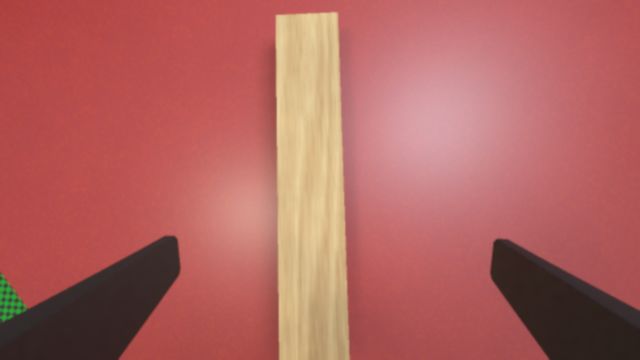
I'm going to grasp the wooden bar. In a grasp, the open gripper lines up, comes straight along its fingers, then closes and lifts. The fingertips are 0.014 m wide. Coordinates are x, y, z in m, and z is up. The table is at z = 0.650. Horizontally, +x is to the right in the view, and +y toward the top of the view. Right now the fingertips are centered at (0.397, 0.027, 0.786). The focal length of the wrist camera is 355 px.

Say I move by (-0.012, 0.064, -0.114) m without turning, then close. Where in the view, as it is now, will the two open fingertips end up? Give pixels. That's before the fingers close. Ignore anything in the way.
(237, 144) and (391, 144)

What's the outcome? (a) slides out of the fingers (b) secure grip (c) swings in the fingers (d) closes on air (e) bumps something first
b
